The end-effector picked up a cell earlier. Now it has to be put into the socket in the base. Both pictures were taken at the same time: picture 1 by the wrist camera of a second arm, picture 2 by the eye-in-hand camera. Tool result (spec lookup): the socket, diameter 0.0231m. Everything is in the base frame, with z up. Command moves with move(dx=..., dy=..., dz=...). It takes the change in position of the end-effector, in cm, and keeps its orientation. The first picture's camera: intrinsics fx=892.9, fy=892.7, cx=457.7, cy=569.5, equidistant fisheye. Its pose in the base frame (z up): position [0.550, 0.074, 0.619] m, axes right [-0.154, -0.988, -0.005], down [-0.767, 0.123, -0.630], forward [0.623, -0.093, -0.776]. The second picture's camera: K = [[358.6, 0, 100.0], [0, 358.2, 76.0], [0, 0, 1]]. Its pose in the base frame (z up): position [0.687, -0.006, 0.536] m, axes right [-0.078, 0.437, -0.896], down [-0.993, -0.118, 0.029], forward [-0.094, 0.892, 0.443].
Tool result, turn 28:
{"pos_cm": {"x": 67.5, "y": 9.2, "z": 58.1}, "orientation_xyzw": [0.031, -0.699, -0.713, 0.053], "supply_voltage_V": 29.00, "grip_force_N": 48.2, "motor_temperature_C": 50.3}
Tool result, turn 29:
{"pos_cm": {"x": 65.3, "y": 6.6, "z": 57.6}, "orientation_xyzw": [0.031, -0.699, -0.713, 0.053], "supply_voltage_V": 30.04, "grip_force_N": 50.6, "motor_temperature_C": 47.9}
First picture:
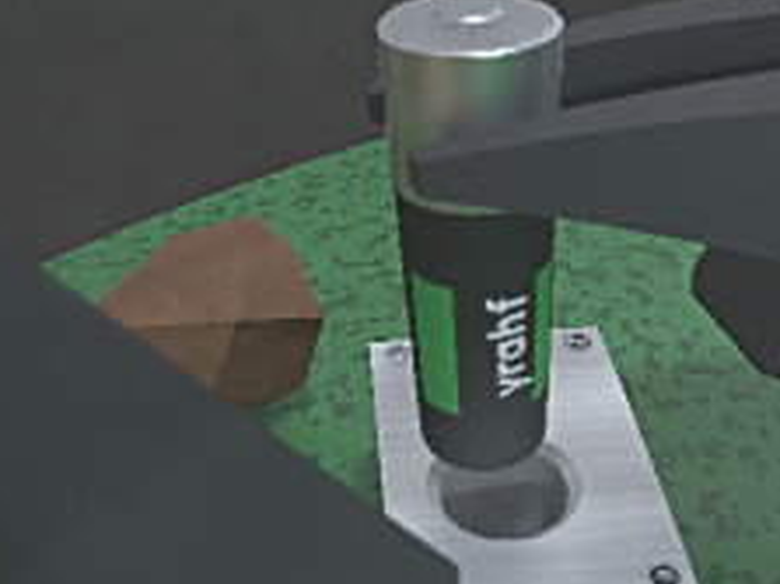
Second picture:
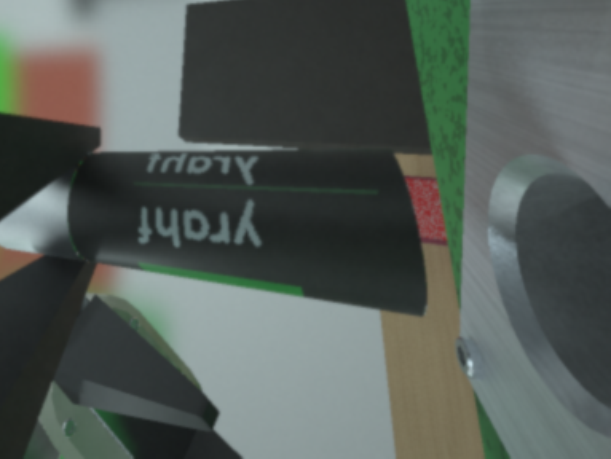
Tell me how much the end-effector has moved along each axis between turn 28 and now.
{"x": -2.2, "y": -2.6, "z": -0.5}

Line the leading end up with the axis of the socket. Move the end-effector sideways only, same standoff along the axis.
move(dx=-0.2, dy=-0.3, dz=0.0)

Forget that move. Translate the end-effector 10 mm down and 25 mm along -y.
move(dx=0.0, dy=-2.5, dz=-1.0)
